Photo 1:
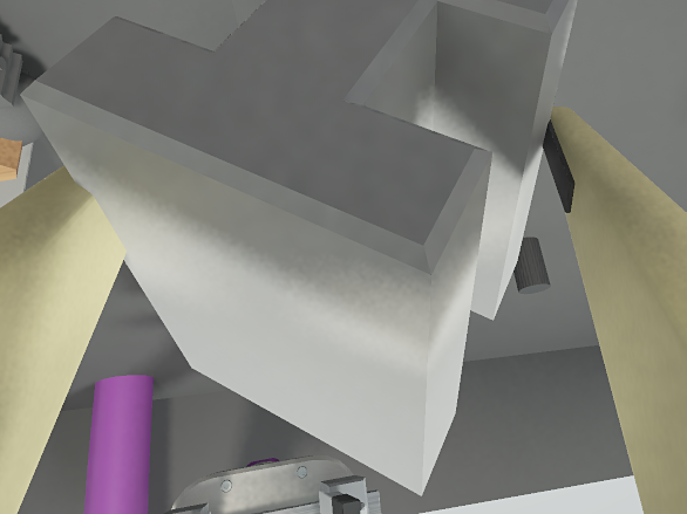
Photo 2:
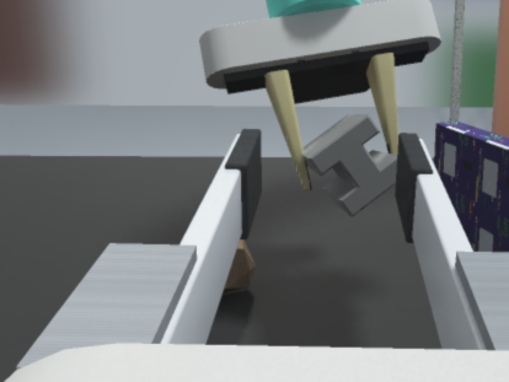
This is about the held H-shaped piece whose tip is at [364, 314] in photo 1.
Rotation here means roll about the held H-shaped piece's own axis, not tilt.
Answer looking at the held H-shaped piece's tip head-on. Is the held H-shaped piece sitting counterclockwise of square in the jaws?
Yes
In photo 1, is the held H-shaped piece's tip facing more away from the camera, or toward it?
Away
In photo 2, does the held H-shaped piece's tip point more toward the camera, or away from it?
Toward
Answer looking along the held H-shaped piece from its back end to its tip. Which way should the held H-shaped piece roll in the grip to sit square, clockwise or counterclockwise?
Counterclockwise
